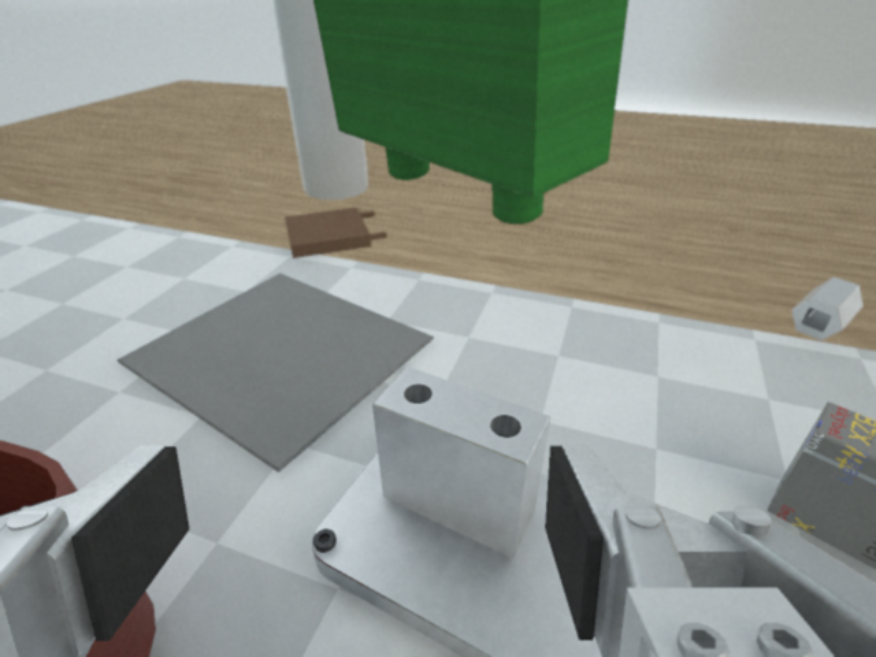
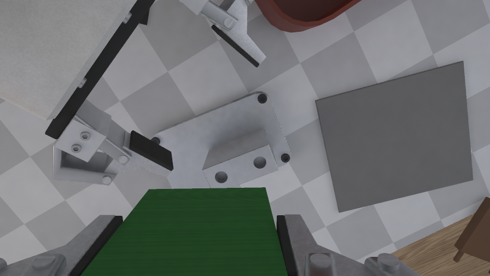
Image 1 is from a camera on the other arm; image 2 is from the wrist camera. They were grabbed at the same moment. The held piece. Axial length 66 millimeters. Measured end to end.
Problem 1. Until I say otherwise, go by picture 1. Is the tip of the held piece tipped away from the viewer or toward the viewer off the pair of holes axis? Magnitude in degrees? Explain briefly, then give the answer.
Tip at (458, 192)
20 mm back along its center line: (450, 60)
If it were straight, that would be at (460, 58)
The difference has a component of 0.8 px toward the viewer
At about 1.11 px/mm, that's 0.8 / 1.11 = 0.7 mm
Its rear end leans asin(0.7 / 20) = 2° that way, so its tip points away from the viewer
=> Away, 2°
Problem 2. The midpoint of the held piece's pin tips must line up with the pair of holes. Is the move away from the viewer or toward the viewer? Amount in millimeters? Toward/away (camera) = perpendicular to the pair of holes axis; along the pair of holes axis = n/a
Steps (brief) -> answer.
Picture 1: tip at (458, 192), pair of holes at (460, 409)
Picture 2: tip at (209, 199), pair of holes at (240, 169)
Let g be the gap along the axis, d the offset away from picture 1's camera, and s the offset to the right in picture 1
s ≈ -1.3 mm
In picture 1 it looks 35.9 mm out along the axis: 0.71 g + 0.71 d = 35.9
In picture 2 it looks -12.6 mm across the axis (right is positive): 0.76 d - 0.65 s = -12.6
Solving: g = 68.3 mm, d = -17.7 mm
=> Away, 17.7 mm
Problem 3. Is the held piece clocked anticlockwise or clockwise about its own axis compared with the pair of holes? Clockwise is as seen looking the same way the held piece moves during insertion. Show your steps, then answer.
Across its tip, its midline runs from (441, 199) to (474, 185)
Matched to the pair of holes, that would run from (448, 201) to (467, 184)
So it's rolled about 22° clockwise
=> Clockwise
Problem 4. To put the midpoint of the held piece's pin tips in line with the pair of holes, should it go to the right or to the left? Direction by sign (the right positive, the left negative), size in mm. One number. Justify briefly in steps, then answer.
Tip at (458, 192), pair of holes at (460, 409)
Gap along the axis ≈ 68.3 mm
Pushed straight in, it lands at (454, 460)
Its miss has a component of 4.8 px to the left
Scale that way ≈ 3.85 px/mm
Offset = 4.8 / 3.85 = 1.2 mm
=> 1.2
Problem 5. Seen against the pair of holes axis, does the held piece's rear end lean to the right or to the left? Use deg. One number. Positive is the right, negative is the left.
-4
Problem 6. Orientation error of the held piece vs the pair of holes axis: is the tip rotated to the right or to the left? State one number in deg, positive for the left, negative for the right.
-4
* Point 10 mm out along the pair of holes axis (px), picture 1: (460, 381)
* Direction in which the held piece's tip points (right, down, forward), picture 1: [0.08, 0.79, 0.61]
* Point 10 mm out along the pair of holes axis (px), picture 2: (240, 175)
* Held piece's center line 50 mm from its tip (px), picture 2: (194, 267)
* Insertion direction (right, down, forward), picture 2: [-0.01, -0.27, 0.96]
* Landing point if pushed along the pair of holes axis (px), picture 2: (220, 150)
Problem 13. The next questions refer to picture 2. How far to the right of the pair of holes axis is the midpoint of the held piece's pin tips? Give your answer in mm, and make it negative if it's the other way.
-13.7
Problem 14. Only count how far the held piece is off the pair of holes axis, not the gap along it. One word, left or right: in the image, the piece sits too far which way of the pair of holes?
left
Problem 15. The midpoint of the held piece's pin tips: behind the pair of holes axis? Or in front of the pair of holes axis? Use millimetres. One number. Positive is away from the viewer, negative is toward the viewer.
-11.2
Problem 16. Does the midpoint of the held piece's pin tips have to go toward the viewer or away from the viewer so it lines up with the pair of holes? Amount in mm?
Away, 11.2 mm
